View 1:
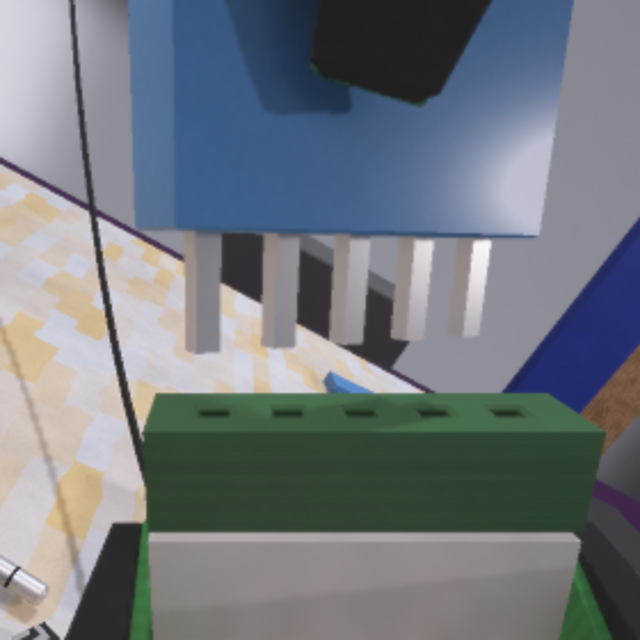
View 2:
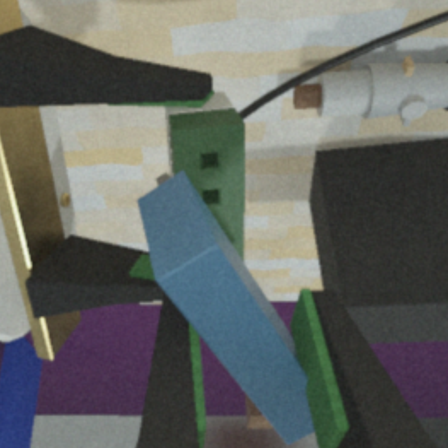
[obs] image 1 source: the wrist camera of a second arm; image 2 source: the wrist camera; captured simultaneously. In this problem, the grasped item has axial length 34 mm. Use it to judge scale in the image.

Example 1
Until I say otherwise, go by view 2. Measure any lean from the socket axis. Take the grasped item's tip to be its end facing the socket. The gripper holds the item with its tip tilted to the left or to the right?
The tip is tilted to the left.

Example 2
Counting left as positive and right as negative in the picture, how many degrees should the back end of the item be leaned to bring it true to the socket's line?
4°

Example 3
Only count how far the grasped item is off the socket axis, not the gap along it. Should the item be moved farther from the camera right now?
Yes

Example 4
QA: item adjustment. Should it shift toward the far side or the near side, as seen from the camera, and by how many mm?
Far side, 3 mm

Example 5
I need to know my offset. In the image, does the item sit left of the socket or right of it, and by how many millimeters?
Left of it, 2 mm

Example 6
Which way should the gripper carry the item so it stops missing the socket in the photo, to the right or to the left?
It should carry it to the right.

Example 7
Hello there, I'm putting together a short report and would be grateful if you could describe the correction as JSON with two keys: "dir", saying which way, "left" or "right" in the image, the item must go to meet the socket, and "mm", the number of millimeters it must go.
{"dir": "right", "mm": 2}

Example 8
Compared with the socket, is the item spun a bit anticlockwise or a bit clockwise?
anticlockwise

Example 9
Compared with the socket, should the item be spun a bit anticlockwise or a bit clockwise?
clockwise

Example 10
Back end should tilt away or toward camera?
toward

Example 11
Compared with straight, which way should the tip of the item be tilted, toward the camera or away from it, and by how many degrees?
Away from the camera, 2°

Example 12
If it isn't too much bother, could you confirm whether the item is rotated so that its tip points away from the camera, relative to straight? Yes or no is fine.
No

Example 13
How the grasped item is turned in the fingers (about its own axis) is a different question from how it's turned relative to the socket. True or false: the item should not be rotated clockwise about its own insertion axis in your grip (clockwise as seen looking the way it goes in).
False

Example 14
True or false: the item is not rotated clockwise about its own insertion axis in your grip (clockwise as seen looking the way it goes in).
True
